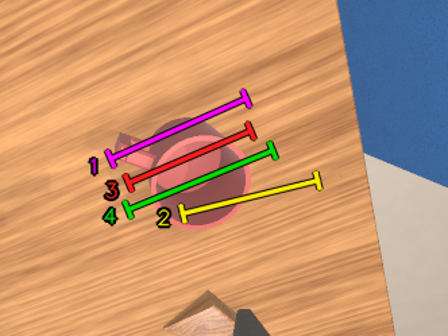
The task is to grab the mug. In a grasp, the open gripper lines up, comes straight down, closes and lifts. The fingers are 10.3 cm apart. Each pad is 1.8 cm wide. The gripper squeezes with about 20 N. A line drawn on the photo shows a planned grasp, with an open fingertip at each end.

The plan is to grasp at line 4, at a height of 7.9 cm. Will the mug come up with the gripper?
No.
